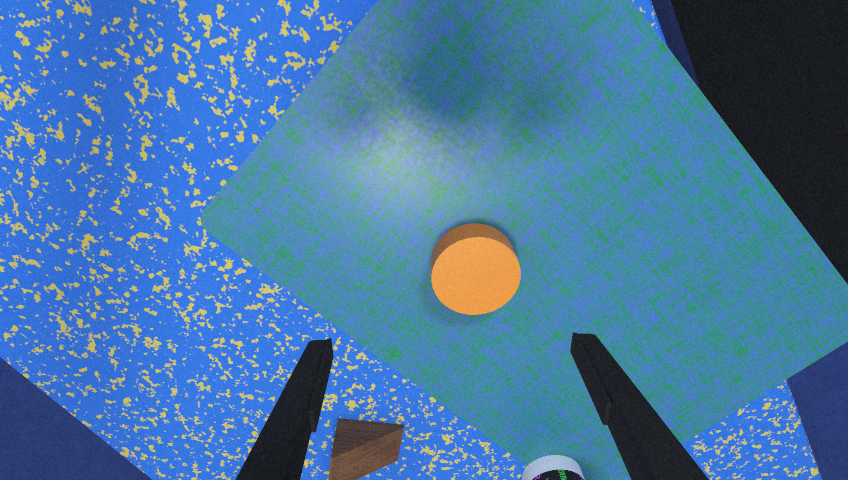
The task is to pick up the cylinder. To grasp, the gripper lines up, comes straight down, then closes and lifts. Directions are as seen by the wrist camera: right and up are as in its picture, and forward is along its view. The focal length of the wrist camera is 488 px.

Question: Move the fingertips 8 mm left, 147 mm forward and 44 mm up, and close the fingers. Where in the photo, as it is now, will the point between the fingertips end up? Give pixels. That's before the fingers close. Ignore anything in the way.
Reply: (426, 229)

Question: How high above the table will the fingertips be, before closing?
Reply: 11 mm

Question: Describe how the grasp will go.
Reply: A finger hits the cylinder on the way in.

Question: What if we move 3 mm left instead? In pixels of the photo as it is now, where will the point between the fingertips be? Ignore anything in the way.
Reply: (442, 344)

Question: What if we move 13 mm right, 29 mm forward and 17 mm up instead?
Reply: (478, 287)

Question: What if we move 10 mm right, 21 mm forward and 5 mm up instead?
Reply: (473, 320)

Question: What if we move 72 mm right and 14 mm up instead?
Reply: (655, 305)

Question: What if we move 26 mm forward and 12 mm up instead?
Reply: (448, 299)

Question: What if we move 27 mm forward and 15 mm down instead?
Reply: (448, 366)

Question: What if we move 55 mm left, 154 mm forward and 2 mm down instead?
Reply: (356, 297)
